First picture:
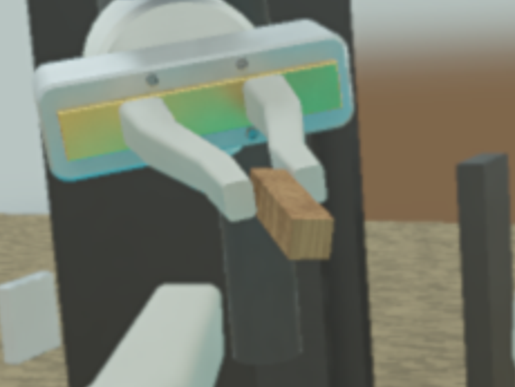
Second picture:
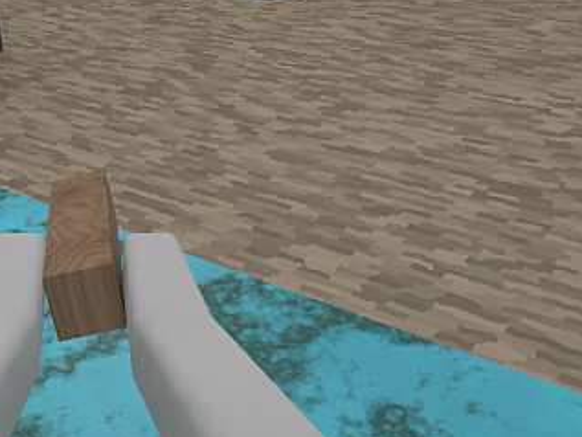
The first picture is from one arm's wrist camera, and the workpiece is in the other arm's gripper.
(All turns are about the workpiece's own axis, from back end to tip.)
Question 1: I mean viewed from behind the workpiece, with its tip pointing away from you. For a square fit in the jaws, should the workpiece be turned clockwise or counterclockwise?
clockwise
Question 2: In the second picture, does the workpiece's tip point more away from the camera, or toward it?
away
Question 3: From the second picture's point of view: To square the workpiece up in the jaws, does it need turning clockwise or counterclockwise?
clockwise
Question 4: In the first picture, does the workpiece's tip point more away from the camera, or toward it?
toward
